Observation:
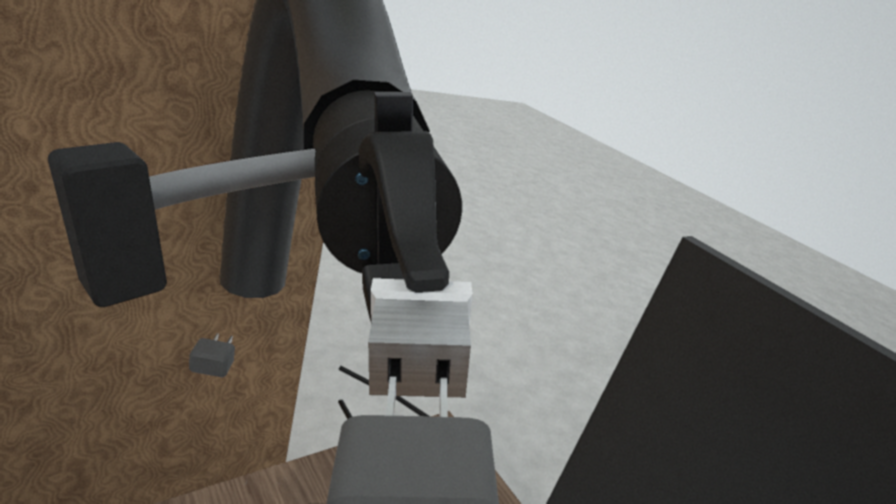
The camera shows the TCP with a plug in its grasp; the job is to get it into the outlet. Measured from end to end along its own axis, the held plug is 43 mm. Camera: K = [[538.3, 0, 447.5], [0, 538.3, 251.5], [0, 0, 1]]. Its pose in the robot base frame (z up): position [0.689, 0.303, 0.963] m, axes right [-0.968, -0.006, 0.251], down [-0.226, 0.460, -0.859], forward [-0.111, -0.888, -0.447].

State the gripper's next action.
It's lined up and straight, so slide it straight in.

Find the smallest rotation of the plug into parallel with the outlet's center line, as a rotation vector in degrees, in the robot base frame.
[0, 0, 0]

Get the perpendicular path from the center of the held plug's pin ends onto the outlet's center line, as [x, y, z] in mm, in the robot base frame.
[0.0, 0.0, 0.0]

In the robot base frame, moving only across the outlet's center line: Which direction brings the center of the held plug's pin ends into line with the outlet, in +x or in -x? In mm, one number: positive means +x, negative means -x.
0.0

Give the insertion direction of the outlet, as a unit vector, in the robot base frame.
[0.04, -1.00, 0.03]
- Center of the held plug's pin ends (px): (418, 385)
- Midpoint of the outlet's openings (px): (418, 371)
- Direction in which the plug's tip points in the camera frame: [-0.02, -0.50, 0.87]
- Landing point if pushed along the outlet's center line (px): (418, 371)
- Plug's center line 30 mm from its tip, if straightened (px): (413, 490)
